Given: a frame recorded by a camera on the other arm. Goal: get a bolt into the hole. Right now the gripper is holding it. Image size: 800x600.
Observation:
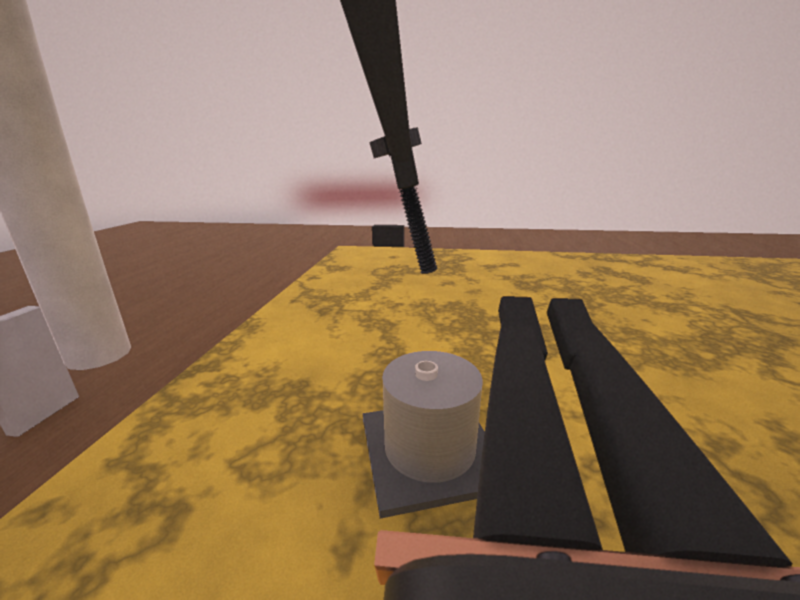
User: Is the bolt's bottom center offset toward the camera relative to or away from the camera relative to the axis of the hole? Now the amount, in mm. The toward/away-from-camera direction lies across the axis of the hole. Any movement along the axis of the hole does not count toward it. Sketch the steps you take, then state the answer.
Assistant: Bottom at (429, 270), hole at (426, 366)
Gap along the axis ≈ 51.9 mm
Pushed straight in, it lands at (426, 373)
Its miss has a component of 6.7 px toward the camera
Scale that way ≈ 1.14 px/mm
Offset = 6.7 / 1.14 = 5.9 mm
So: Toward, 5.9 mm

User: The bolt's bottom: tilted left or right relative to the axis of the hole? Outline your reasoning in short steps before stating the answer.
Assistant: Bottom at (429, 270)
30 mm back along its center line: (411, 201)
If it were straight, that would be at (430, 199)
The difference has a component of 19.9 px left
At about 2.51 px/mm, that's 19.9 / 2.51 = 7.9 mm
Its back end leans asin(7.9 / 30) = 15° that way, so its bottom points right
So: Right

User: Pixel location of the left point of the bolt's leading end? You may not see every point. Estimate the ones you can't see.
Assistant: (420, 273)

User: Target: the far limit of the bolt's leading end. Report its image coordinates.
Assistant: (429, 268)

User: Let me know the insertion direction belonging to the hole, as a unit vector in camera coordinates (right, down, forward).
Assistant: [0.01, 0.92, 0.39]

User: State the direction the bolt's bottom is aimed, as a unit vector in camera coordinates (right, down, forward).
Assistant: [0.27, 0.90, 0.35]
